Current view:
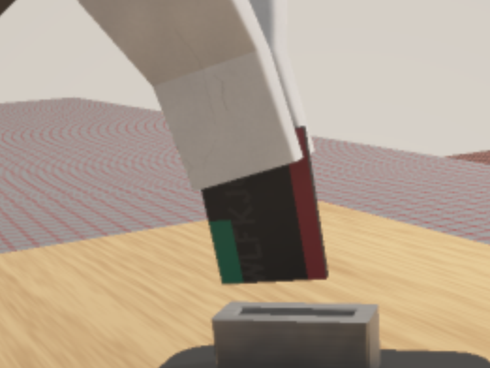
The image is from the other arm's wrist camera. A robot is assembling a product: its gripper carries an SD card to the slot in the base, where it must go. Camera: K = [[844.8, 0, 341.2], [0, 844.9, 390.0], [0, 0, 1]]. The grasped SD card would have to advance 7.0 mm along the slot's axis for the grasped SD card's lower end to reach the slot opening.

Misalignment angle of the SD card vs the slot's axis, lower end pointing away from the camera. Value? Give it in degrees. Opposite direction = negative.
6
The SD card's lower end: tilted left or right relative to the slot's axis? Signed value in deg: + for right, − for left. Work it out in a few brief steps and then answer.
Lower end at (274, 280)
20 mm back along its center line: (257, 191)
If it were straight, that would be at (267, 187)
The difference has a component of 9.2 px left
At about 4.82 px/mm, that's 9.2 / 4.82 = 1.9 mm
Its upper end leans asin(1.9 / 20) = 5° that way, so its lower end points right
Final answer: 5
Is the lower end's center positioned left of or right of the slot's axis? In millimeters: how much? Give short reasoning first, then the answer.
Lower end at (274, 280), slot at (295, 311)
Gap along the axis ≈ 7.0 mm
Pushed straight in, it lands at (277, 311)
Its miss has a component of 17.9 px left
Scale that way ≈ 4.53 px/mm
Offset = 17.9 / 4.53 = 4.0 mm
Final answer: 4.0 mm left
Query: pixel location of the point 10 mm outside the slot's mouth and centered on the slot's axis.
(292, 267)
